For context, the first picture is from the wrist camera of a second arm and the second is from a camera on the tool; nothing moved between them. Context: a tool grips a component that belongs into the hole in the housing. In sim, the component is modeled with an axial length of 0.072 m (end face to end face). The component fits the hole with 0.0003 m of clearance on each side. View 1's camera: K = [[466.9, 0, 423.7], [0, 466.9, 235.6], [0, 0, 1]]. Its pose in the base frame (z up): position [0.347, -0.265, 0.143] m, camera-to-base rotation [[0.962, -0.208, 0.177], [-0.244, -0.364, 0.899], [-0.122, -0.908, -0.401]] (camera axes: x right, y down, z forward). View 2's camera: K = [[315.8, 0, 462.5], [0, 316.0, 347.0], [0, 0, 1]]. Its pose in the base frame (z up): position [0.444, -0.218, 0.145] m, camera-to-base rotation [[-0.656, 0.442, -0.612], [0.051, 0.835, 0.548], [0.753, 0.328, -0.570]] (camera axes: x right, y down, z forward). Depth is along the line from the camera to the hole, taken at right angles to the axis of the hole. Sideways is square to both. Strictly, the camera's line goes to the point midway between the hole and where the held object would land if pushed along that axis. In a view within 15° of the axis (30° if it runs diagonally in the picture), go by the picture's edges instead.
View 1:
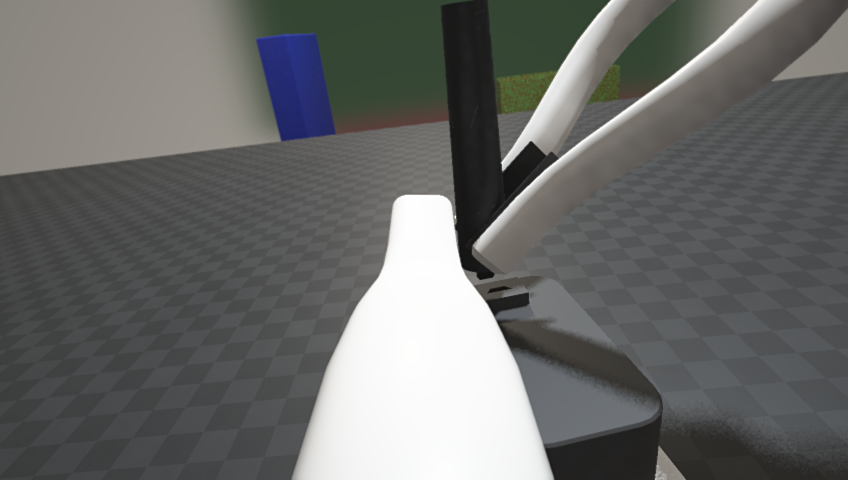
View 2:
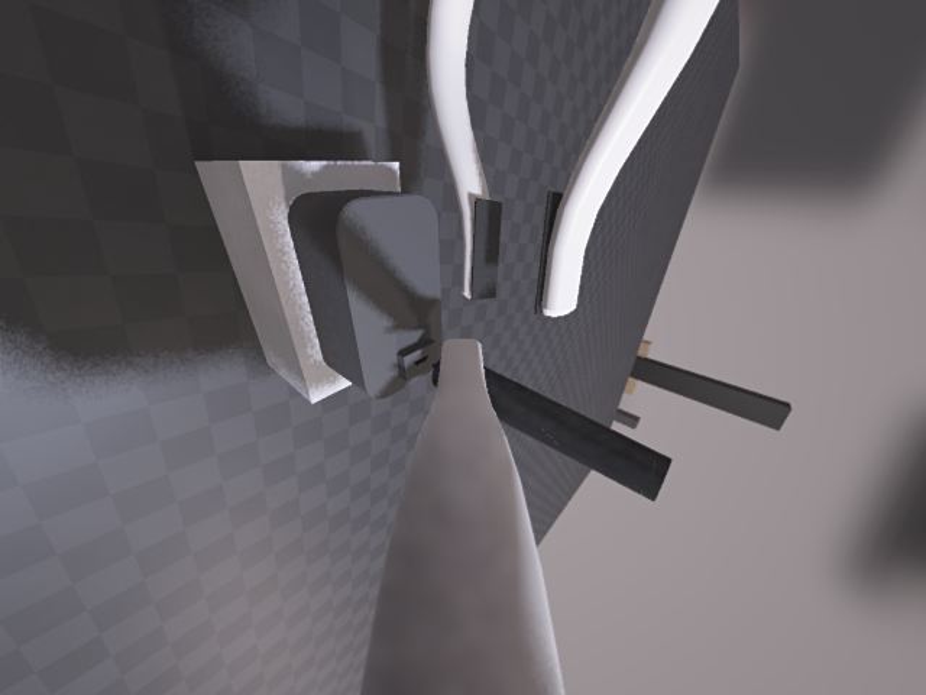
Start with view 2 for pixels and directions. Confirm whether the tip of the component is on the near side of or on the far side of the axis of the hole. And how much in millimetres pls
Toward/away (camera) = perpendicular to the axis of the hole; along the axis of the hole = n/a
Far side, 3.2 mm

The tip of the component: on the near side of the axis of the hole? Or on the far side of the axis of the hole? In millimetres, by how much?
Far side, 3.2 mm

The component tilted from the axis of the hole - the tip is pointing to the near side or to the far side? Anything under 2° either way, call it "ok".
ok
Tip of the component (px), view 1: (485, 278)
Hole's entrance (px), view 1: (498, 289)
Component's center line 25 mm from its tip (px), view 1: (479, 196)
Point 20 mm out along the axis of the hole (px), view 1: (494, 225)
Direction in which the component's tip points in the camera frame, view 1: [0.12, 0.91, 0.40]
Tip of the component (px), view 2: (435, 364)
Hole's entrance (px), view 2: (421, 360)
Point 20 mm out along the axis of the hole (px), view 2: (465, 383)
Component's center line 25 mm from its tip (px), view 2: (493, 393)
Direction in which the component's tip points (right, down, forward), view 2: [-0.75, -0.33, 0.57]
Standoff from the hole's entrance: 3.6 mm
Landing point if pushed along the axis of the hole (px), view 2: (428, 360)
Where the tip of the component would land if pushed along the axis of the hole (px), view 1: (486, 288)
